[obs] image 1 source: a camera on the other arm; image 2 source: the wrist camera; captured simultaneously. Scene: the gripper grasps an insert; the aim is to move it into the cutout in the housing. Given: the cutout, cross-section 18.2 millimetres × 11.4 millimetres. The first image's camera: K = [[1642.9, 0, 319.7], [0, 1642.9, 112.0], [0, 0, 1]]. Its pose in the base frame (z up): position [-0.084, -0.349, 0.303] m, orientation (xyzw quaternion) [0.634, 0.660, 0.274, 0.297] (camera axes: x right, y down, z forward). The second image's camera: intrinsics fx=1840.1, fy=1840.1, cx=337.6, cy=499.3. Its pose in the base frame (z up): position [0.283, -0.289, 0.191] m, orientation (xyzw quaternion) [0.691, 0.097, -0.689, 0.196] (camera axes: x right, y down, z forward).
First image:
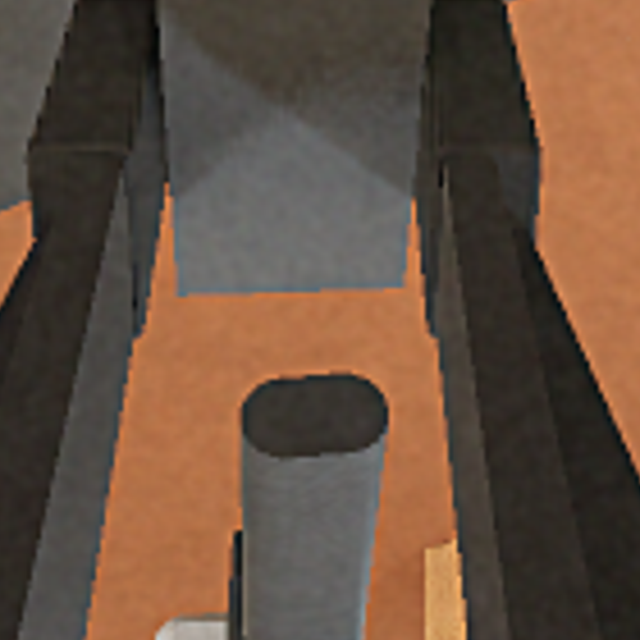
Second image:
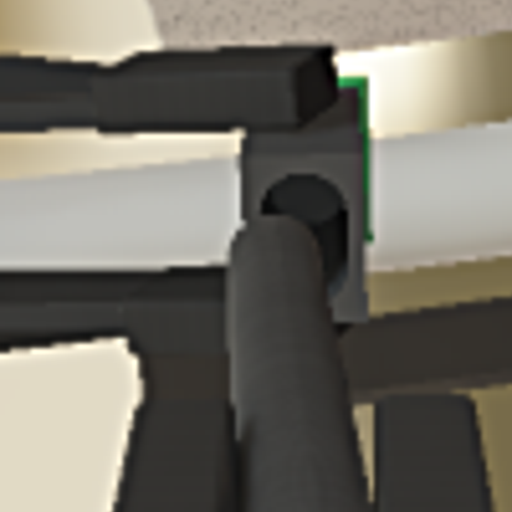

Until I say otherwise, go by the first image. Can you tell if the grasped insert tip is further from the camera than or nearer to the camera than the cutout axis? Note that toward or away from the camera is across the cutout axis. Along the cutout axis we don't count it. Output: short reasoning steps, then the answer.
The first image: leading end at [314, 415], cutout at [287, 230]
The second image: leading end at [273, 287], cutout at [304, 241]
Let g be the gap along the axis, d the offset away from the first image's camera, and s the offset to the right in the first image
s ≈ 3.4 mm
In the first image it looks 21.1 mm out along the axis: 0.64 g - 0.77 d + 0.01 s = 21.1
In the second image it looks -3.3 mm across the axis (right is positive): 0.99 d - 0.15 s = -3.3
Solving: g = 29.5 mm, d = -2.8 mm
=> Nearer

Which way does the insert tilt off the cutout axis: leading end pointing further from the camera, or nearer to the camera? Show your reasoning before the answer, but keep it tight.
Leading end at [314, 415]
50 mm back along its center line: [305, 597]
If it were straight, that would be at [307, 619]
The difference has a component of 21.8 px further from the camera
At about 6.74 px/mm, that's 21.8 / 6.74 = 3.2 mm
Its tail end leans asin(3.2 / 50) = 4° that way, so its leading end points nearer to the camera
=> Nearer
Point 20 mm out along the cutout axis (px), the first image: [286, 345]
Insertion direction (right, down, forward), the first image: [0.02, -0.69, -0.72]
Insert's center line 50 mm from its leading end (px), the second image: [294, 455]
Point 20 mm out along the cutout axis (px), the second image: [302, 288]
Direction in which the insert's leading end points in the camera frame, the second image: [-0.07, -0.41, 0.91]
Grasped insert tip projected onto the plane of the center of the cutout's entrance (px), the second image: [279, 218]
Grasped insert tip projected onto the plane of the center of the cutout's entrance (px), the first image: [320, 253]
